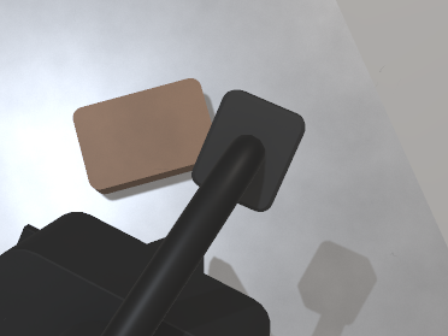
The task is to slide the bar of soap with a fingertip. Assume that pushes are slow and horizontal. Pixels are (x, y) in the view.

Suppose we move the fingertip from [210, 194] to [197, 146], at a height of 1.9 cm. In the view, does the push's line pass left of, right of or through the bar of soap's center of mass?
Right of it

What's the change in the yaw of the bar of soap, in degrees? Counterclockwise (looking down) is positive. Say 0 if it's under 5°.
14
